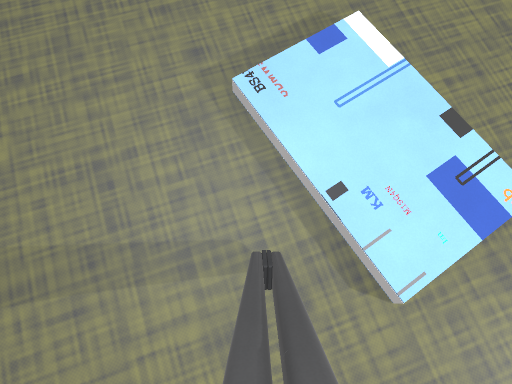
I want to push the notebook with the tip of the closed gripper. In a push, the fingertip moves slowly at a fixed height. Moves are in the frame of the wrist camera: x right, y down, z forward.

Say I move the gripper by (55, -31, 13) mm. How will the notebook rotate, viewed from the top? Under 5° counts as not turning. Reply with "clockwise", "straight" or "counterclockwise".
counterclockwise

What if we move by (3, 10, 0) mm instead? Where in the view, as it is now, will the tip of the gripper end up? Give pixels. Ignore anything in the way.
(272, 281)
